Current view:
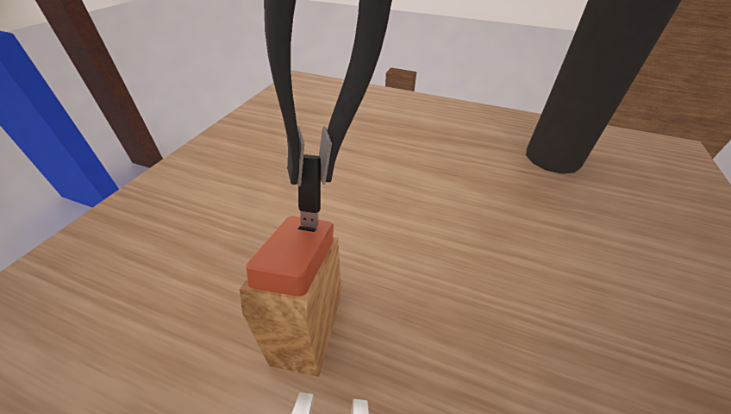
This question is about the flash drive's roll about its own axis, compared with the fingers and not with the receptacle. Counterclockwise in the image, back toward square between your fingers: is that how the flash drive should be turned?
Yes
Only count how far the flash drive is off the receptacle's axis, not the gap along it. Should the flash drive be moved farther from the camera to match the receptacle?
No
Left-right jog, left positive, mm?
2 mm
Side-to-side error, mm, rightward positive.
2 mm
